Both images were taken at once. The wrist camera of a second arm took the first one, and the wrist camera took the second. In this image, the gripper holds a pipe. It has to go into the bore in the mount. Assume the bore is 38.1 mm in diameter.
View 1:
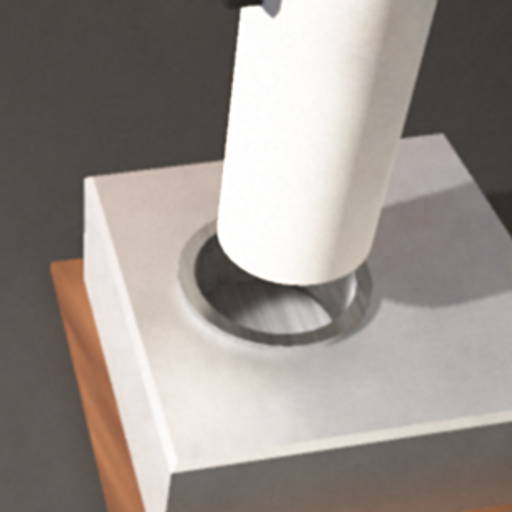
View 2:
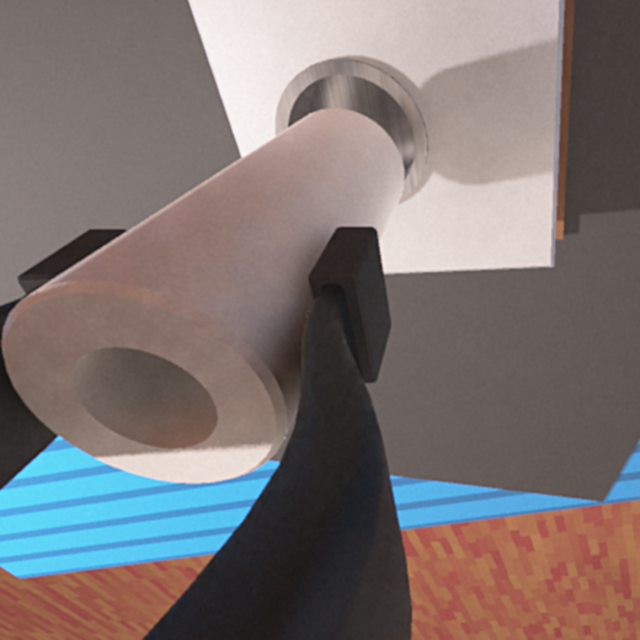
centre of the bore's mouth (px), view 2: [352, 142]
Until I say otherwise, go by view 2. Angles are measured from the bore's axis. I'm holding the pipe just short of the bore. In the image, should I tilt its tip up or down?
Up
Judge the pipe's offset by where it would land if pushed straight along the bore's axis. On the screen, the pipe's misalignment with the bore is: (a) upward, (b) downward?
(b) downward
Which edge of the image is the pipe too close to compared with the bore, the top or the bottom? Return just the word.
bottom
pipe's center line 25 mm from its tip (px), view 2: [316, 204]
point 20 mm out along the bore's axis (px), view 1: [288, 209]
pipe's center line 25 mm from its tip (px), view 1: [311, 137]
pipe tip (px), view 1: [294, 232]
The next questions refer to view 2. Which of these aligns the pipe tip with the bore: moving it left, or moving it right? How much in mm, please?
1.1 mm left
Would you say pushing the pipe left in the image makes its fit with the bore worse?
No
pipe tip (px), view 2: [344, 171]
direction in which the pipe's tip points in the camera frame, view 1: [0.04, 0.62, 0.78]
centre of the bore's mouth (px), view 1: [274, 273]
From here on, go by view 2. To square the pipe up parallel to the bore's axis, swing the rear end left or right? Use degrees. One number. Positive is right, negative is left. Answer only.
+1
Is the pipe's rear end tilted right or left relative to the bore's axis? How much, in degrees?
1° left
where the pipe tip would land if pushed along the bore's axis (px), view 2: [357, 153]
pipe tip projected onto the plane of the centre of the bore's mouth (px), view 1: [282, 283]
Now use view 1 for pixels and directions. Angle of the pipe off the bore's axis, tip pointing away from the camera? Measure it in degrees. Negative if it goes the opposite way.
-1
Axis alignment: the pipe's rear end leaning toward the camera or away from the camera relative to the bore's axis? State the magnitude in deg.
1° away
